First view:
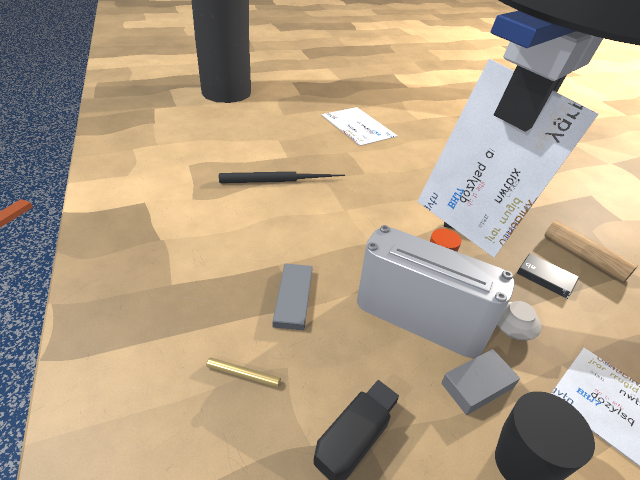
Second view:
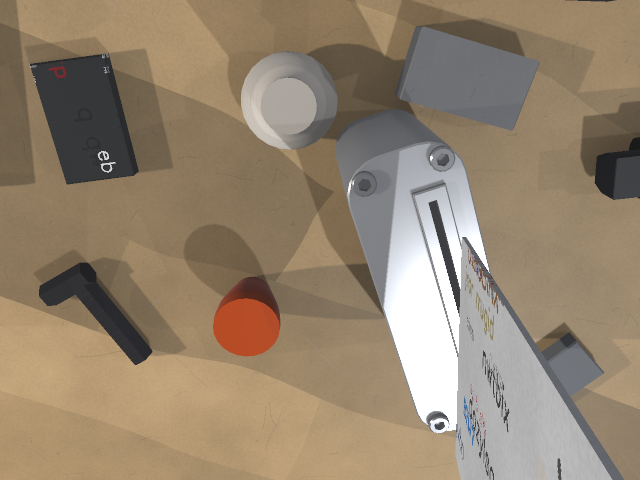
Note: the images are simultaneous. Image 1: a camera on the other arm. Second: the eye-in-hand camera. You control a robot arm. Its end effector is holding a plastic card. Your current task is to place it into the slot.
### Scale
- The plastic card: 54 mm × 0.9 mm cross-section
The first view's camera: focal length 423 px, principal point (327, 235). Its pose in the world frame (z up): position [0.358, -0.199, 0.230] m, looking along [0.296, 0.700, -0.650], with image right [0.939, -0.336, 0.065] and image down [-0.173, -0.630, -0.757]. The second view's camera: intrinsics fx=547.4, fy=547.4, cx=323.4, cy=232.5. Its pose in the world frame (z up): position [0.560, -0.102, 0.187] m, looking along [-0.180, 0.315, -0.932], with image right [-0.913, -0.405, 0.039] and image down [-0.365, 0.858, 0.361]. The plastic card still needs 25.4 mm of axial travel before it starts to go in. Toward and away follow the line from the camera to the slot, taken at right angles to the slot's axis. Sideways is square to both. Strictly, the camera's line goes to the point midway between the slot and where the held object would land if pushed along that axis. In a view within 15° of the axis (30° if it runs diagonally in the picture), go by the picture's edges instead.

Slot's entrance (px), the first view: (439, 266)
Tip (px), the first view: (454, 228)
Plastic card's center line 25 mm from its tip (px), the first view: (475, 193)
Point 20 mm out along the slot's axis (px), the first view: (448, 241)
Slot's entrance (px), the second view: (457, 292)
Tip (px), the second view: (460, 350)
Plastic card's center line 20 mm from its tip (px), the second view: (474, 395)
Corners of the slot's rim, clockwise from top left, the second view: (428, 203), (437, 200), (482, 371), (474, 374)
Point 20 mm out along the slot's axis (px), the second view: (479, 331)
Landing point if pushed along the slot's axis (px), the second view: (435, 298)
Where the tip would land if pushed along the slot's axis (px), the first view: (443, 260)

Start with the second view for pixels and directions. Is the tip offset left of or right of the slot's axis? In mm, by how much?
Left, 6.0 mm

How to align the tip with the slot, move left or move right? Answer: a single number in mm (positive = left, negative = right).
-6.0

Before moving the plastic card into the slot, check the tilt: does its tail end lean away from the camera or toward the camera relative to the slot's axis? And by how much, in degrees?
Toward, 11°

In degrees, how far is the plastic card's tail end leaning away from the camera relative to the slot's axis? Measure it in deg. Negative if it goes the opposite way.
-11

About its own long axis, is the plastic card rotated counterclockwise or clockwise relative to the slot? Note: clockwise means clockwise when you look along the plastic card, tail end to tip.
Clockwise

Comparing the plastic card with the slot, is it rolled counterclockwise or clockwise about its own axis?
Clockwise

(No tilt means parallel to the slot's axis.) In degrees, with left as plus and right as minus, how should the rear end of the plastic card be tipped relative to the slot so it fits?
-3°

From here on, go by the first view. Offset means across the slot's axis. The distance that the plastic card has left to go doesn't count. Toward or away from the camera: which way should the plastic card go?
Toward the camera

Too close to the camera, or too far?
Too far.
